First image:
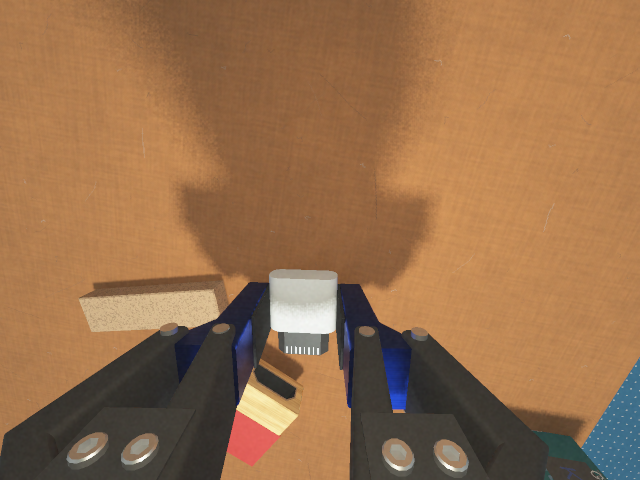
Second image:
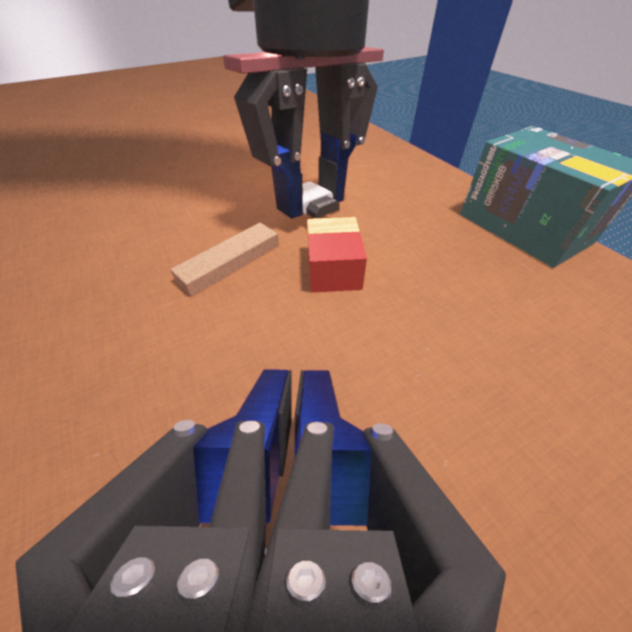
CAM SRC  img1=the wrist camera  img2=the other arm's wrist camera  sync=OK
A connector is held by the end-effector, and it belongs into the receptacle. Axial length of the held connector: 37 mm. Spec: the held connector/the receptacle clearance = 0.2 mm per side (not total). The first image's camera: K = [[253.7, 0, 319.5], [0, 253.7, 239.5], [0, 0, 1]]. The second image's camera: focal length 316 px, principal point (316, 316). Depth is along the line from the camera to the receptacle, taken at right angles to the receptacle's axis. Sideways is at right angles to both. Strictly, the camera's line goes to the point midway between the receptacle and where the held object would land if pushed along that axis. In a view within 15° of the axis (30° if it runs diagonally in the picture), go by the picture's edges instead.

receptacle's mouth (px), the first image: (274, 383)
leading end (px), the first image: (303, 349)
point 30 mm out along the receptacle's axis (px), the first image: (309, 342)
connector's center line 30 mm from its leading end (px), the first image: (303, 288)
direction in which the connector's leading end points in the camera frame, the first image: [-0.01, 0.97, 0.22]
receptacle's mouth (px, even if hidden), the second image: (331, 229)
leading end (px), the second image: (328, 209)
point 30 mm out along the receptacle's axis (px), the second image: (327, 206)
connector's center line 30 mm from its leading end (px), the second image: (303, 195)
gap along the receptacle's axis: 25 mm
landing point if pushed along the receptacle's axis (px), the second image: (331, 229)
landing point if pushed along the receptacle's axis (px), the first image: (274, 383)
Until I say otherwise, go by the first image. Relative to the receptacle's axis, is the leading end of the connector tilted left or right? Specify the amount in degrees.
right, 33.7°
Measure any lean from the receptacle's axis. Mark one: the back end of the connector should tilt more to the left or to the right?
right
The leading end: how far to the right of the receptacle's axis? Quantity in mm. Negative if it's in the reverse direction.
0
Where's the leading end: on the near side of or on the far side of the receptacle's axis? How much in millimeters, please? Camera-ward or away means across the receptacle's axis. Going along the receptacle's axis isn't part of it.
0 mm
